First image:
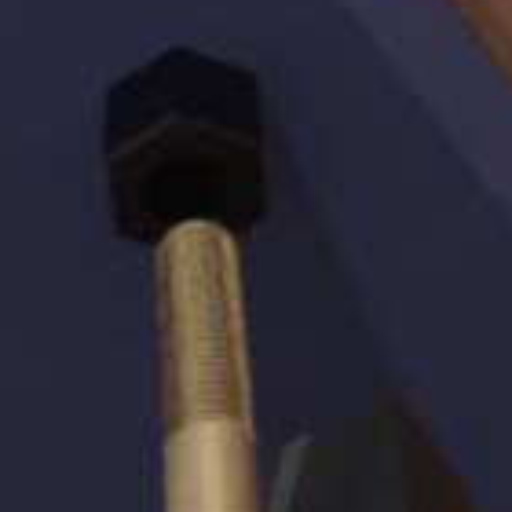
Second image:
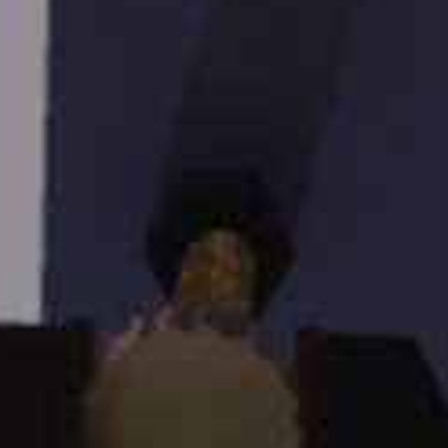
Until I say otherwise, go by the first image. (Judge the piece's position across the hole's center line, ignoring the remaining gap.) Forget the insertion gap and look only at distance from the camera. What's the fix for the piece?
Move it toward the camera.

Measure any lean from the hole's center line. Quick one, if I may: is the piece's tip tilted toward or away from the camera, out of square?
Away

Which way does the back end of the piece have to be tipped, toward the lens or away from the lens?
Away from the lens

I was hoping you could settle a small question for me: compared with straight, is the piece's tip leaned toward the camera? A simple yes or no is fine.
No

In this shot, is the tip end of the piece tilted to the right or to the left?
It's tilted to the left.

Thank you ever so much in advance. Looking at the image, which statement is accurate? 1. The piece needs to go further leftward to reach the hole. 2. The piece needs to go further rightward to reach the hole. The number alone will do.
1

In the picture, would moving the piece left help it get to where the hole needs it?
Yes
